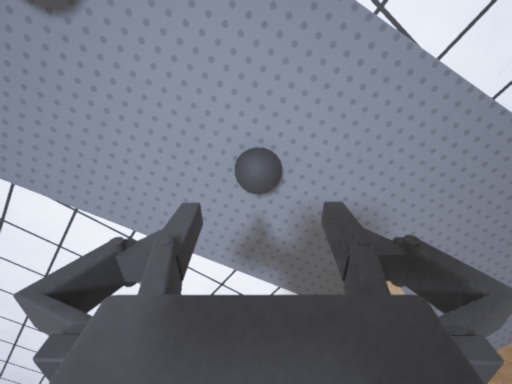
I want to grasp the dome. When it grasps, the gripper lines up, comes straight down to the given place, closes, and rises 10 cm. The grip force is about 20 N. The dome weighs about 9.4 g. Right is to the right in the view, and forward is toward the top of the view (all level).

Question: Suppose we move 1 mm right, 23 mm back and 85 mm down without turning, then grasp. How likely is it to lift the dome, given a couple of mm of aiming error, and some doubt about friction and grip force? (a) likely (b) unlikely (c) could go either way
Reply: c

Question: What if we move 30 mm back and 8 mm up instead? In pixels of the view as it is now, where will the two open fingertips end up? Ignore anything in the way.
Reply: (205, 278) and (317, 278)

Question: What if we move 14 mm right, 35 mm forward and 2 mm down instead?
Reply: (229, 131) and (370, 129)

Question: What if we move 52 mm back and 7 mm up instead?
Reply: (209, 307) and (312, 307)

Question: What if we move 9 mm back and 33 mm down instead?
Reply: (215, 195) and (307, 195)

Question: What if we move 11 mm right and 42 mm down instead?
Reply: (234, 174) and (324, 173)

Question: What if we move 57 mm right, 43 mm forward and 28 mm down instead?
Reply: (331, 99) and (449, 96)

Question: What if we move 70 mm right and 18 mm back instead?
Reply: (356, 247) and (470, 247)

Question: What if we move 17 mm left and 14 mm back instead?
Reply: (168, 238) and (281, 238)
